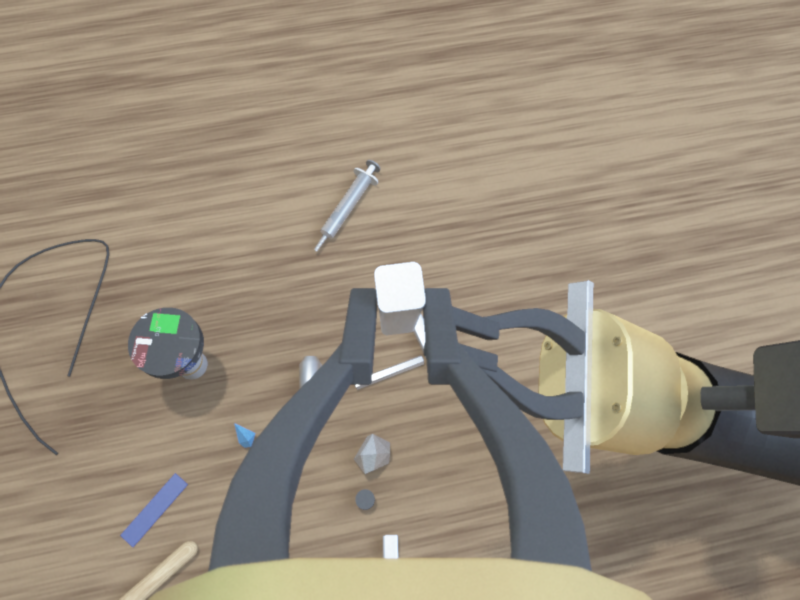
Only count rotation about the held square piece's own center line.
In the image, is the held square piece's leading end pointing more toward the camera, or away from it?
away
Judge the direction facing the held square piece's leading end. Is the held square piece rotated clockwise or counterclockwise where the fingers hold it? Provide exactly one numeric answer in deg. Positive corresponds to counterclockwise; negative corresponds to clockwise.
-7.4
